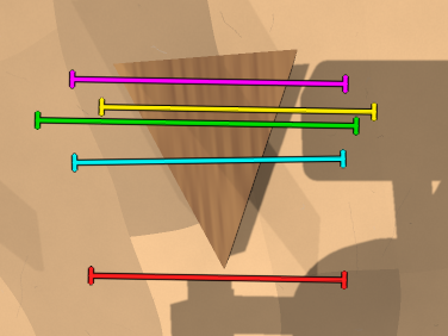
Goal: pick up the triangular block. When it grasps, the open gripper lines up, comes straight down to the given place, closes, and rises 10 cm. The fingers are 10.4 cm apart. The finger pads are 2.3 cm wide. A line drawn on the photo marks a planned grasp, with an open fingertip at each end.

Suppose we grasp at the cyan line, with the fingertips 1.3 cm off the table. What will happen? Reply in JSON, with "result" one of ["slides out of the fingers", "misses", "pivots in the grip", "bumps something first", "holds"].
{"result": "holds"}
